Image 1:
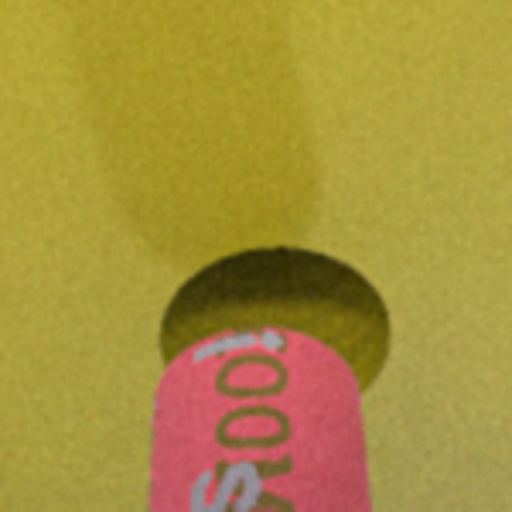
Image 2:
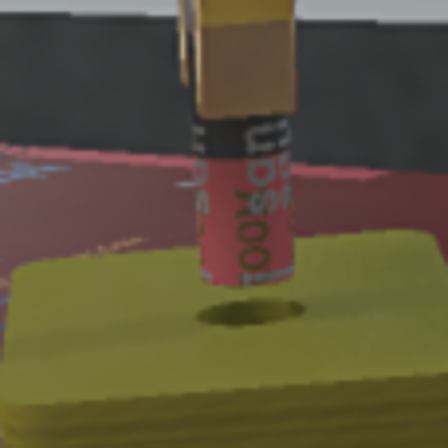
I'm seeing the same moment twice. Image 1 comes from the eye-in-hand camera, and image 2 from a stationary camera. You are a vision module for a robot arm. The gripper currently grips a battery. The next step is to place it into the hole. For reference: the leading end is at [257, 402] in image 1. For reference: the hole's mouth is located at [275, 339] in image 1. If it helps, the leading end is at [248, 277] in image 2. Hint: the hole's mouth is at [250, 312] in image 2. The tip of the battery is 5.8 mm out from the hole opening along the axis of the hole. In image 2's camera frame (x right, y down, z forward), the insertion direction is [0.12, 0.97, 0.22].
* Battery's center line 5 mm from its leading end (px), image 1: [258, 463]
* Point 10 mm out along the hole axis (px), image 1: [280, 452]
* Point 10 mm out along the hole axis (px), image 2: [245, 248]
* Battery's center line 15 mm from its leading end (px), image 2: [242, 180]
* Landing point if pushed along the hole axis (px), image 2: [251, 314]
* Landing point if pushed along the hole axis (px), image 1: [255, 338]

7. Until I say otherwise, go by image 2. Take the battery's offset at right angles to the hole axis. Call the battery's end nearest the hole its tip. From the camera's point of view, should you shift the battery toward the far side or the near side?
The far side

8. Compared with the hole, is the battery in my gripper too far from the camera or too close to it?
It's too close to the camera.

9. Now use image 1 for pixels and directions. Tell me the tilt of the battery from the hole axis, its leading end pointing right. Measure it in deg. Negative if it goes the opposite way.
0.0

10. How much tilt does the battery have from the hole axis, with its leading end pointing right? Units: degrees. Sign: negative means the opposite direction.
0.0
